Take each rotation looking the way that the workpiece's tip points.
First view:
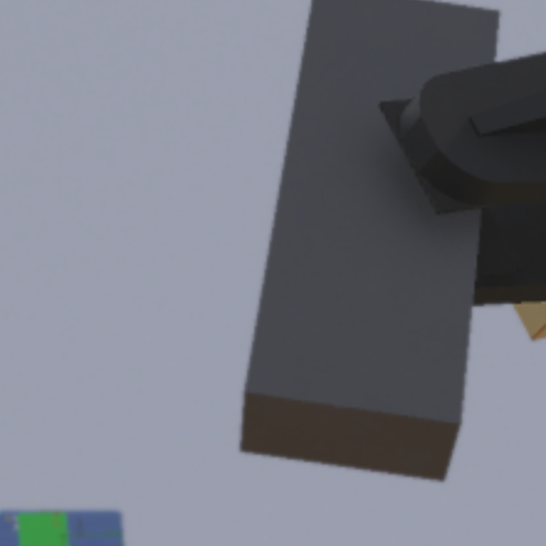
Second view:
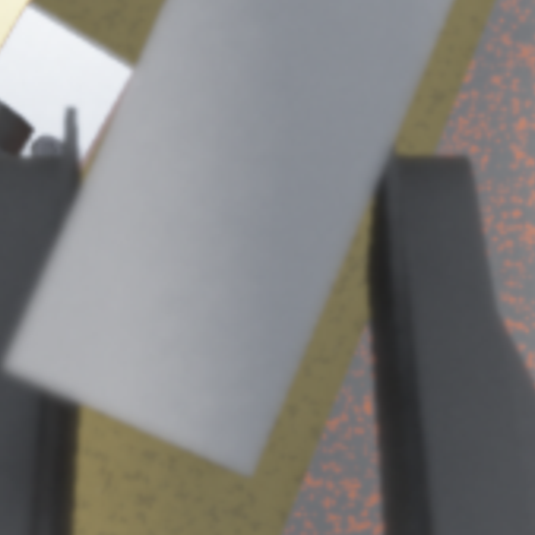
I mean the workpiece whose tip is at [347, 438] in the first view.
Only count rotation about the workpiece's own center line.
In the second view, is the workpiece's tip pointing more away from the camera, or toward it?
away
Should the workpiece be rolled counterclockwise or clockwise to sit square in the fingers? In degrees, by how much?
counterclockwise, 24°
